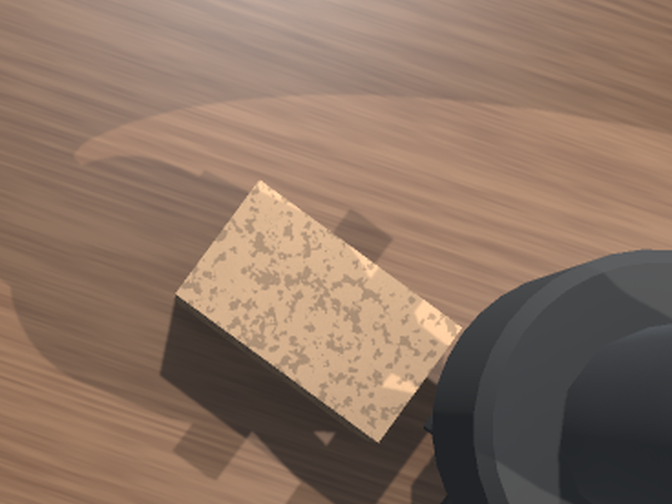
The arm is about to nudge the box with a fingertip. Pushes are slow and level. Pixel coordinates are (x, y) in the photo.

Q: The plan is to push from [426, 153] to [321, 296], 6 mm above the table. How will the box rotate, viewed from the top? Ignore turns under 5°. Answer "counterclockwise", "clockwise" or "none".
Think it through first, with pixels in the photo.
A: In the photo, it goes mostly down.
The center of mass is at [313, 313].
The push's line passes through the center of mass.
Pushing down, through the center of mass, slides it with almost no turn.
Answer: none
